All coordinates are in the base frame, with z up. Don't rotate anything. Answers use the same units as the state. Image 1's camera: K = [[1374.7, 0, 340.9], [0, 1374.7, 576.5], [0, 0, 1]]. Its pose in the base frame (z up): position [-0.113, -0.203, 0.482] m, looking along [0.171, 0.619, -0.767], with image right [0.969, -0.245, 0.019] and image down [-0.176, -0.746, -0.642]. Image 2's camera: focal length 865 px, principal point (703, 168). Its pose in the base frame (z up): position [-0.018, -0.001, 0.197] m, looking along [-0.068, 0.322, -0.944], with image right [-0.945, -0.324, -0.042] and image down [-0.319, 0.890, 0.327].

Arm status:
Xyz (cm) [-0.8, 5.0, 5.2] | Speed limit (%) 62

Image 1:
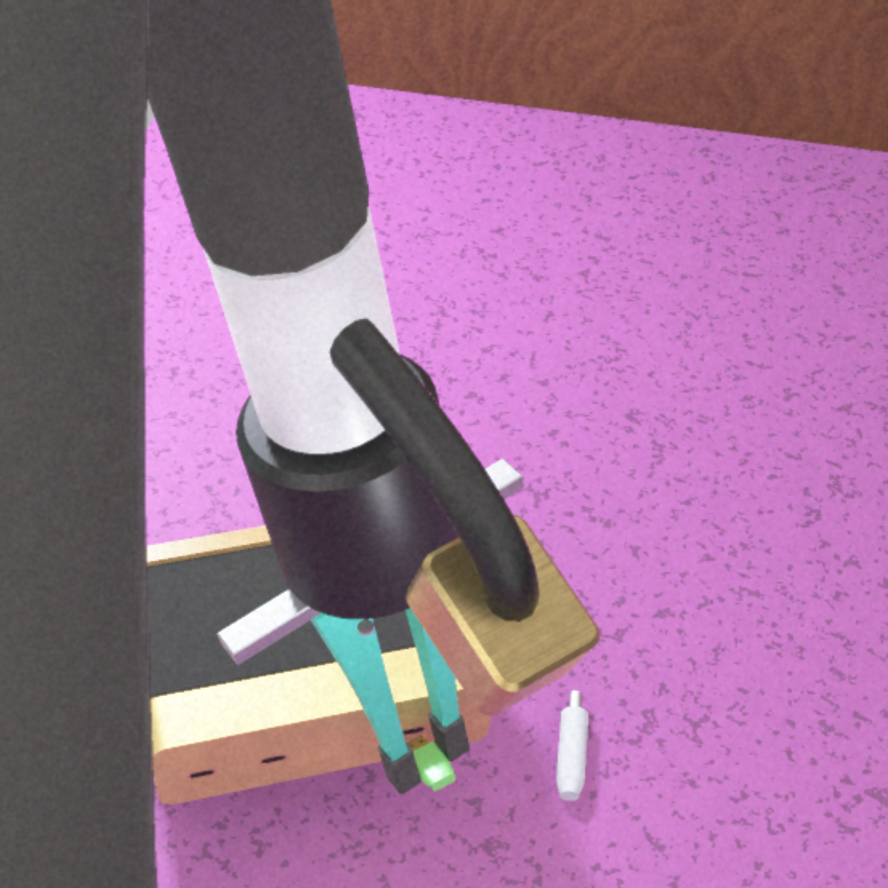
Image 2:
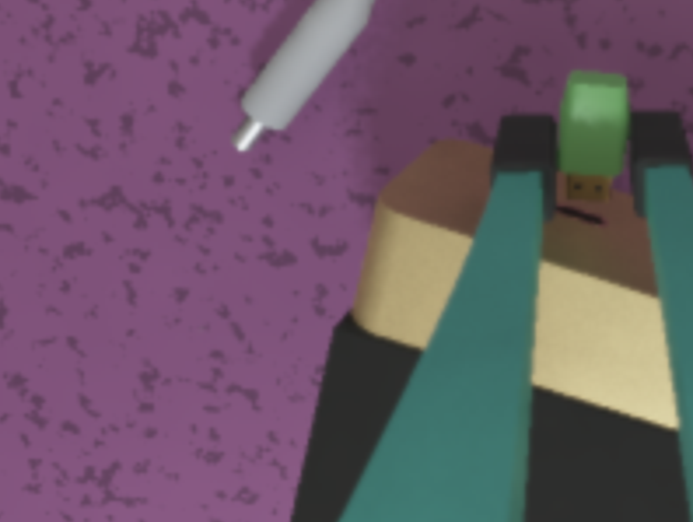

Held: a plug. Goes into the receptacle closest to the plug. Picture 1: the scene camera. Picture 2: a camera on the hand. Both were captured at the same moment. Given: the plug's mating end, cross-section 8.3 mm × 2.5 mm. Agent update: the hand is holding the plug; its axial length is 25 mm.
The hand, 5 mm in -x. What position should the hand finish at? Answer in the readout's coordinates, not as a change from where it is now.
[-1.3, 5.0, 5.2]
